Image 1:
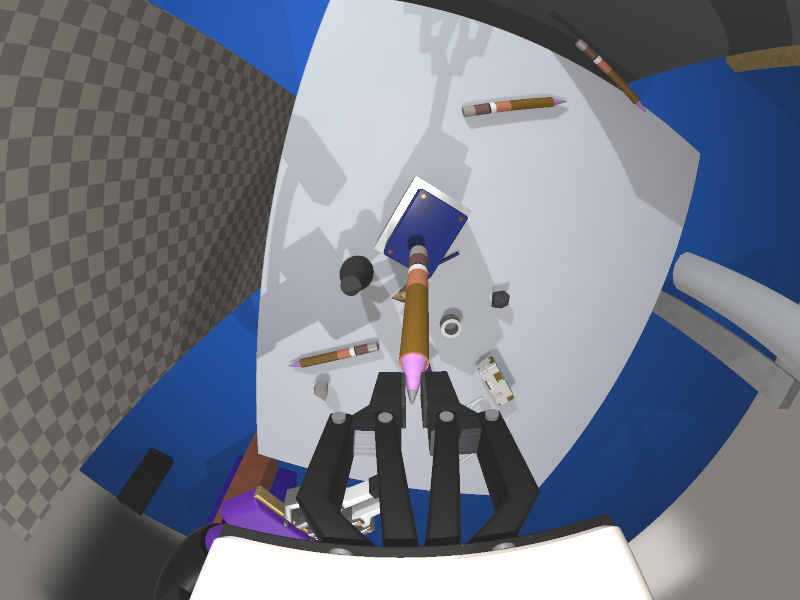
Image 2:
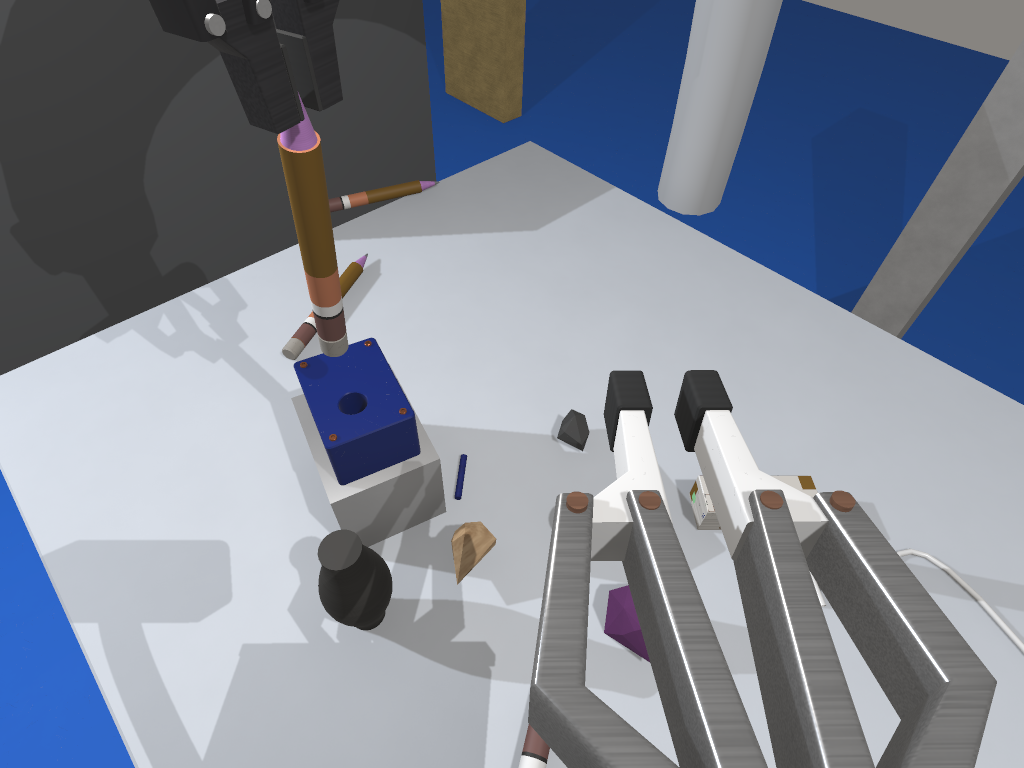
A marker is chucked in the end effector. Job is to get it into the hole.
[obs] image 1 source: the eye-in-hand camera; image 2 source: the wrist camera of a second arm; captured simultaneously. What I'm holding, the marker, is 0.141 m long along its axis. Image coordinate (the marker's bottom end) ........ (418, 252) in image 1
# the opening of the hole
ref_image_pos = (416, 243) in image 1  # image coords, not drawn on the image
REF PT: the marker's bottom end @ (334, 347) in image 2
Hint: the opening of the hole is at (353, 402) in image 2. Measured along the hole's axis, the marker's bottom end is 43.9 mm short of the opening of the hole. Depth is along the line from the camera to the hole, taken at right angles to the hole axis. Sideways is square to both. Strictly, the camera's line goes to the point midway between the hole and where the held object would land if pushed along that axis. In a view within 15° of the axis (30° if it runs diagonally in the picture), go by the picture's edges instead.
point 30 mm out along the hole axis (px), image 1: (418, 250)
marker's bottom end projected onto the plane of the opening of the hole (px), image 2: (350, 402)
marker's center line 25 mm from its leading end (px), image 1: (418, 267)
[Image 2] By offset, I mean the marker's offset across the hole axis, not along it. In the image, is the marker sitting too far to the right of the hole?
No
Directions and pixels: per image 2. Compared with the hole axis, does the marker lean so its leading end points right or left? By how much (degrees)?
3.6 degrees left
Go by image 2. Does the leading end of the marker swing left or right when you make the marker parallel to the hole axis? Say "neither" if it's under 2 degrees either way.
right
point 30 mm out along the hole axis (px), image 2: (342, 366)
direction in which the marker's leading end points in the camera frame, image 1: [0.07, -0.53, 0.84]
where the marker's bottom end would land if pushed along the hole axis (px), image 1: (416, 242)
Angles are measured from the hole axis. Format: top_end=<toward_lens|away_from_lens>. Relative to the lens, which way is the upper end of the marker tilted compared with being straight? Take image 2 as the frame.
top_end=toward_lens
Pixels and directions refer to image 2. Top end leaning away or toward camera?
toward
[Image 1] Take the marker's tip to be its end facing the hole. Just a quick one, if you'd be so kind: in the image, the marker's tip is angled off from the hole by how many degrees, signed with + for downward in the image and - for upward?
-11.0°
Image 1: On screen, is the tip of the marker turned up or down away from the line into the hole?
up
